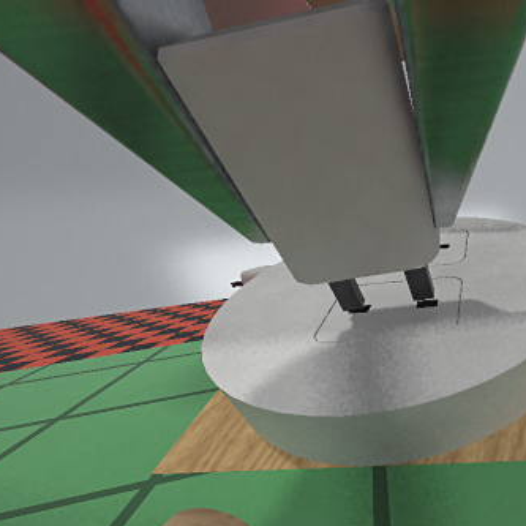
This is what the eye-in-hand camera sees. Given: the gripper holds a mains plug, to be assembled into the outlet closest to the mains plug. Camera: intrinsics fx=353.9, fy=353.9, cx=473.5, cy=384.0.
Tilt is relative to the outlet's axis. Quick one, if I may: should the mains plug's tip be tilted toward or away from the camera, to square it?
Toward
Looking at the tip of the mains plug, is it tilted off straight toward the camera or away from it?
Away
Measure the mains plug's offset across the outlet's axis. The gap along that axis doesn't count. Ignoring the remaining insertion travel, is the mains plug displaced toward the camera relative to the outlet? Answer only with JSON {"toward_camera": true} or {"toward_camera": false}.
{"toward_camera": true}
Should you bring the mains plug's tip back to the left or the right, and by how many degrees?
The left, 4.3°
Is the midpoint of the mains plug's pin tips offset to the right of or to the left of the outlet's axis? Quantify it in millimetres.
0.7 mm left
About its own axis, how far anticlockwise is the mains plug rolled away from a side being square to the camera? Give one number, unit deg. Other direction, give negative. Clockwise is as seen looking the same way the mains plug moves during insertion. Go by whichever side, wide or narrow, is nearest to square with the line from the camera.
-19.6
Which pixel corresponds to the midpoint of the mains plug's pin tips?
(389, 301)
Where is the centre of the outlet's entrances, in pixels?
(393, 306)
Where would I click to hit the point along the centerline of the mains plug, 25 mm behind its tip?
(356, 222)
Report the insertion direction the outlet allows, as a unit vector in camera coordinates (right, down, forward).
[0.11, 0.73, 0.68]
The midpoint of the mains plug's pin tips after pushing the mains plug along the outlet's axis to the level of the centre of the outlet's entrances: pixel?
(392, 310)
